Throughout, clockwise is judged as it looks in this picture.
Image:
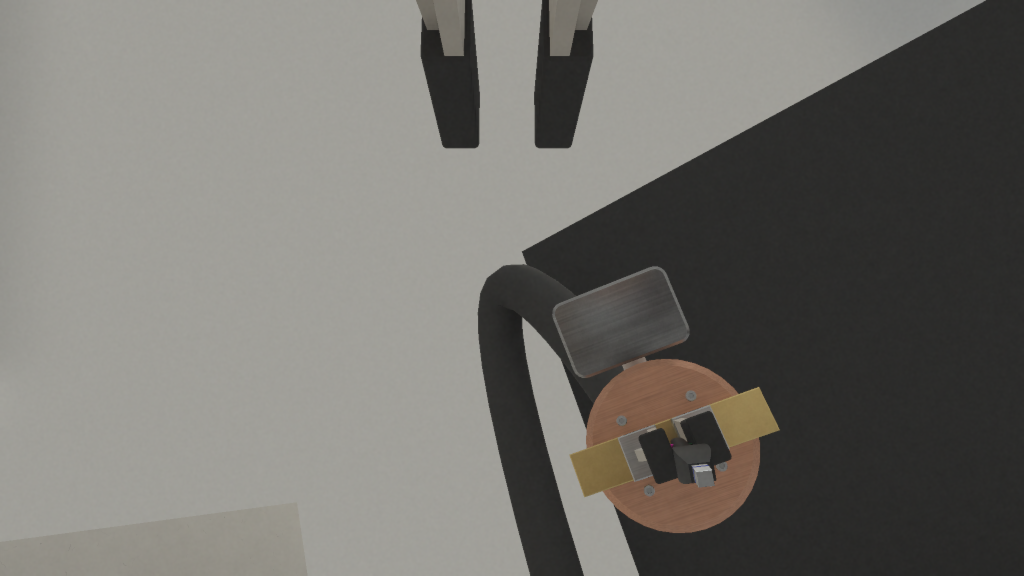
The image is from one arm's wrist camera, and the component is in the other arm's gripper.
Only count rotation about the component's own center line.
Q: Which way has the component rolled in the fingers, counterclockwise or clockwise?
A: clockwise
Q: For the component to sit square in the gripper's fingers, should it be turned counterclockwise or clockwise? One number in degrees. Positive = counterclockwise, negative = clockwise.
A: 12
